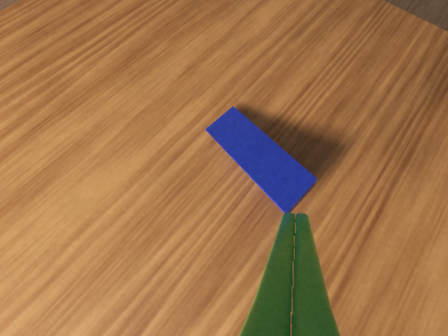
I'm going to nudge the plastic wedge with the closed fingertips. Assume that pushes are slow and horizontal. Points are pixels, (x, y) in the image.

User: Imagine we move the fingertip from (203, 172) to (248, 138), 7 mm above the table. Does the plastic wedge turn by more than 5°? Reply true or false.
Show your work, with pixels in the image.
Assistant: In the image, it goes mostly right.
The center of mass is at (267, 165).
The push's line passes above the center of mass.
Pushing right, above the center of mass, turns it clockwise.
Answer: true
